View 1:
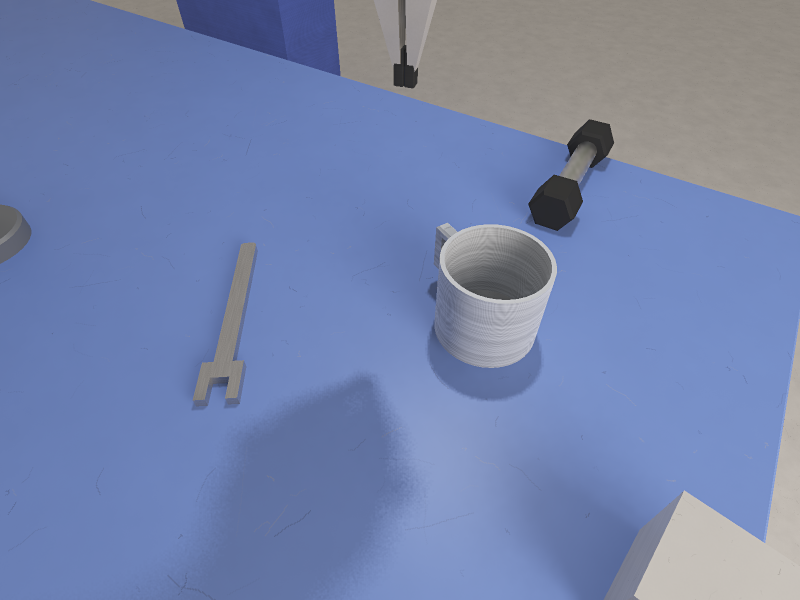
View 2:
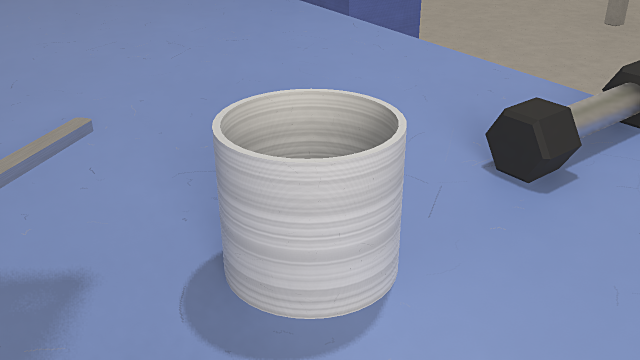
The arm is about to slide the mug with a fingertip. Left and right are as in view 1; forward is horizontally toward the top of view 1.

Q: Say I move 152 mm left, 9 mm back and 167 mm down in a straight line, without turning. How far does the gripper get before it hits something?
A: All the way
